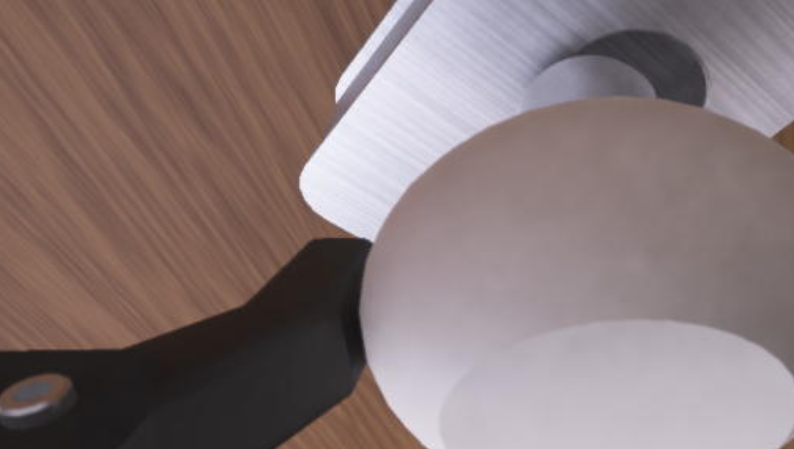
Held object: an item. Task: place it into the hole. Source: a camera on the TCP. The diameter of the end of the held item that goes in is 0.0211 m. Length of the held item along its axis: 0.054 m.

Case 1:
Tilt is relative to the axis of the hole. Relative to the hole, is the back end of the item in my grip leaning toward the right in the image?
Yes
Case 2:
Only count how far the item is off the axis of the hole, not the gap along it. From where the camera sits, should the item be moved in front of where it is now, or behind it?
in front
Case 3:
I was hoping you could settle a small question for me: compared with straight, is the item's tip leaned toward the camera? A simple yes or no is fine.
Yes
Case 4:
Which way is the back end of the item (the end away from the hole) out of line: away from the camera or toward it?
Away from the camera
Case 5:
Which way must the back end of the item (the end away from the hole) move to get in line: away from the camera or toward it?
Toward it
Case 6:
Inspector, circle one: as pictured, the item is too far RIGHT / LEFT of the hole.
Left
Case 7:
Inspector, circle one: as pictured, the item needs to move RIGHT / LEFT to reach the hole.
Right
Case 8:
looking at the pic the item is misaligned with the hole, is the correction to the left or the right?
to the right
